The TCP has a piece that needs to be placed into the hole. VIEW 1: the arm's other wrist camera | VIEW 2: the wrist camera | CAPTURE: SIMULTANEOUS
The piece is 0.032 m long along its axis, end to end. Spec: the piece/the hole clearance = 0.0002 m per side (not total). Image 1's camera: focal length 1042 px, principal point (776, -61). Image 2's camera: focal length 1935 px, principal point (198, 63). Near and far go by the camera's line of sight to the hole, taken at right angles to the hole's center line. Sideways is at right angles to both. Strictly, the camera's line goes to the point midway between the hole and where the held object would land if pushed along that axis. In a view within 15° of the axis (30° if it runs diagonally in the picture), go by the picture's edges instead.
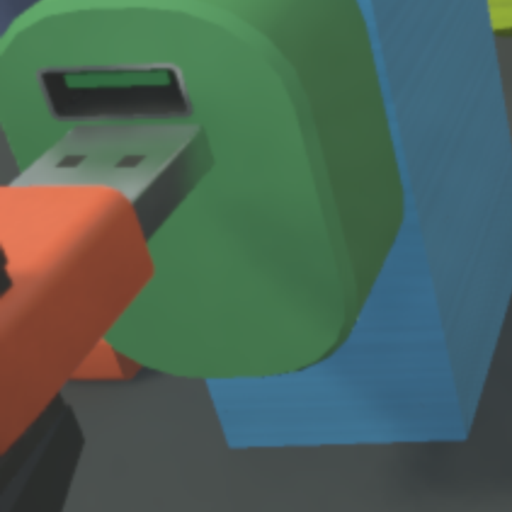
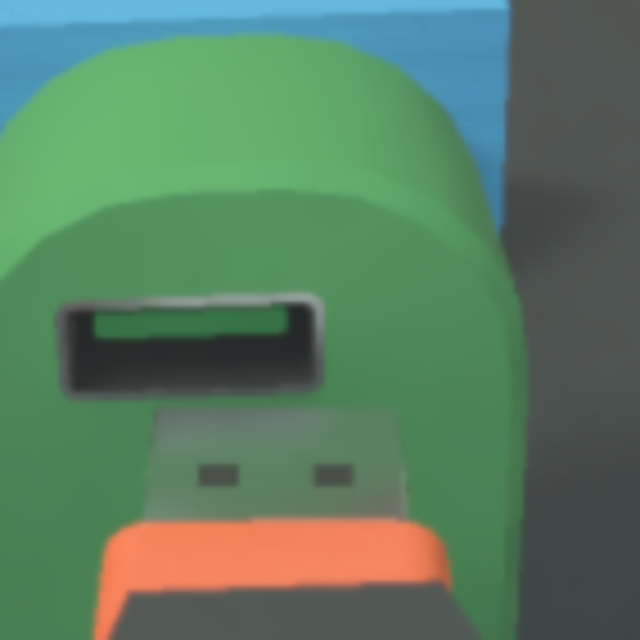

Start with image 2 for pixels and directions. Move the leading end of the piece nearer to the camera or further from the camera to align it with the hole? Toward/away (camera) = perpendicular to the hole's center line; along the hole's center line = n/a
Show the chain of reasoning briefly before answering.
Image 2: tip at (276, 442), hole at (191, 347)
Image 1: tip at (147, 143), hole at (115, 92)
Let g be the gap along the axis, d the offset away from image 2's camera, and s the offset to the right in image 2
s ≈ 4.0 mm
In image 2 it looks 4.7 mm out along the axis: 0.54 g + 0.84 d - 0.03 s = 4.7
In image 1 it looks 5.1 mm across the axis (down is positive): 0.78 d + 0.62 s = 5.1
Solving: g = 3.7 mm, d = 3.4 mm
So: Nearer
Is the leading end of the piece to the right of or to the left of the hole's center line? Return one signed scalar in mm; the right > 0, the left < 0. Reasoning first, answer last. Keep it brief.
Tip at (276, 442), hole at (191, 347)
Gap along the axis ≈ 3.7 mm
Pushed straight in, it lands at (273, 399)
Its miss has a component of 79.6 px to the right
Scale that way ≈ 19.75 px/mm
Offset = 79.6 / 19.75 = 4.0 mm
So: 4.0
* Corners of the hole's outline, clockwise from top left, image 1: (40, 72), (174, 67), (189, 112), (57, 117)
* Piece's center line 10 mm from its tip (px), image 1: (76, 215)
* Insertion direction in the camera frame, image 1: [-0.01, -0.41, 0.91]
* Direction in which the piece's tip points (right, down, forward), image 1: [0.04, -0.41, 0.91]
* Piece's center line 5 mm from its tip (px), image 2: (276, 506)
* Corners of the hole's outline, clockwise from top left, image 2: (64, 309), (314, 301), (315, 385), (70, 393)
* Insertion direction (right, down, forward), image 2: [-0.01, -0.41, 0.91]
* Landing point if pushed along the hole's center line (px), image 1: (168, 120)
